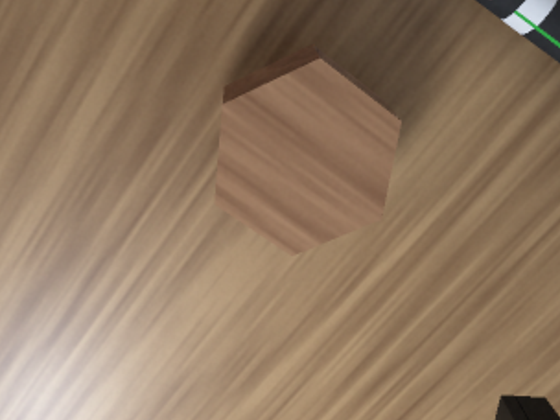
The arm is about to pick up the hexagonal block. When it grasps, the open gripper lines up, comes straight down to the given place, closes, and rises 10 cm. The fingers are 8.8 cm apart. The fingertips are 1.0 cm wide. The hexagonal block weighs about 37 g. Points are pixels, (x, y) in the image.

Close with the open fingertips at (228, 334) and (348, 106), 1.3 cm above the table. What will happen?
A finger hits the hexagonal block on the way in.
